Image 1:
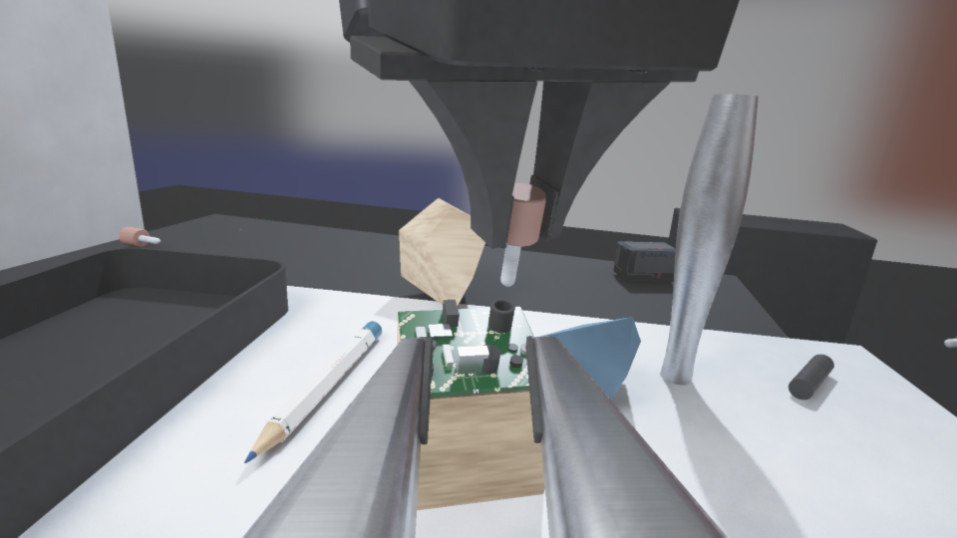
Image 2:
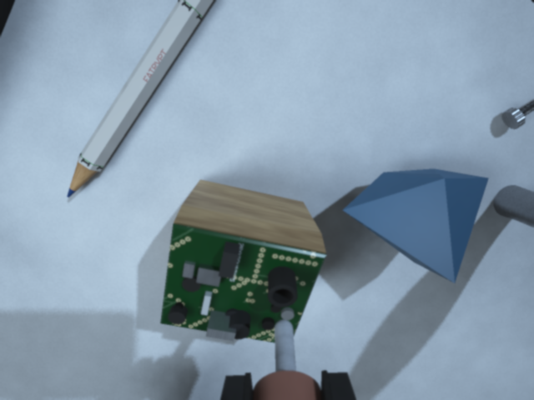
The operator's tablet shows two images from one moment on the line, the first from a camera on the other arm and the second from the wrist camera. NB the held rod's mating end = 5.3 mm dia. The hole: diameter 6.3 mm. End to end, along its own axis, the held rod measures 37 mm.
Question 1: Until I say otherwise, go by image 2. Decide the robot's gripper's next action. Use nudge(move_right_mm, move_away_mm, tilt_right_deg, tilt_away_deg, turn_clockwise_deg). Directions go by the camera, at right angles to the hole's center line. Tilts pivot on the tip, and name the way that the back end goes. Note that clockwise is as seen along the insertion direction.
nudge(0.1, -0.5, 0, 0, 0)
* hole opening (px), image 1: [503, 305]
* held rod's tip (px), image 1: [506, 285]
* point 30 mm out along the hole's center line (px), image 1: [514, 235]
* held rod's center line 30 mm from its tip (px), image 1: [519, 210]
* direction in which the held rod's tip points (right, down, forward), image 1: [-0.11, 0.85, 0.52]
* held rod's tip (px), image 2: [283, 322]
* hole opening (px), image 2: [282, 297]
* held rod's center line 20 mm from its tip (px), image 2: [286, 388]
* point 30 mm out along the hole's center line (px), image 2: [287, 388]
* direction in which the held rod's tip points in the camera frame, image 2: [0.00, -0.47, 0.88]
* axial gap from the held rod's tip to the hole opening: 9.5 mm
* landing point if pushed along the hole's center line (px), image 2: [282, 298]
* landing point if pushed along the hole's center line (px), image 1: [503, 306]

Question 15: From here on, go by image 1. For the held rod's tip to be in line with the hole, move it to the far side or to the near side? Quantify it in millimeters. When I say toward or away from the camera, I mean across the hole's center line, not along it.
far side, 0.4 mm
